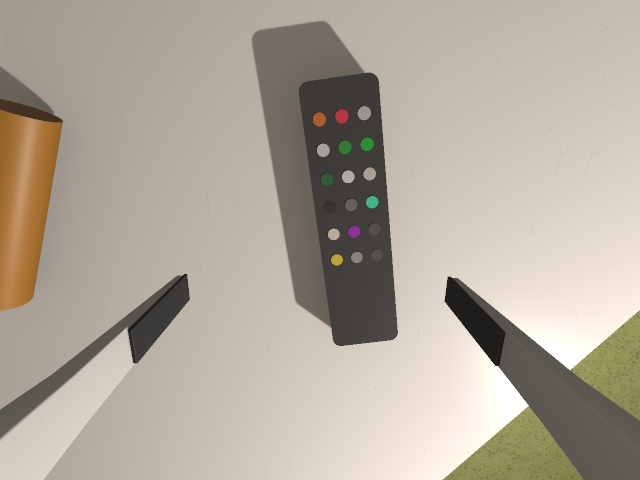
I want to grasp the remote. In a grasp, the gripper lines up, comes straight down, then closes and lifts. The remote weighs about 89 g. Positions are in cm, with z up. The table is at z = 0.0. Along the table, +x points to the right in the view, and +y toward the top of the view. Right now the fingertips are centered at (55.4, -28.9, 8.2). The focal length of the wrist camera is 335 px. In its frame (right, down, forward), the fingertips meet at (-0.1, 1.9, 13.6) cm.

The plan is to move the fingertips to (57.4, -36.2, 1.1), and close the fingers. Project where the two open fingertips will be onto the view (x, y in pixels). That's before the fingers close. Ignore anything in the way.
(271, 343) and (426, 344)

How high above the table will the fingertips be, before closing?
1.1 cm

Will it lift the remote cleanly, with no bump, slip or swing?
No.

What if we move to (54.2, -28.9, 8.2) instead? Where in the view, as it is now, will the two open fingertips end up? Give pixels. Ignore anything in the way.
(160, 287) and (417, 289)

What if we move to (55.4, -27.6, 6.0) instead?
(203, 241) and (431, 243)
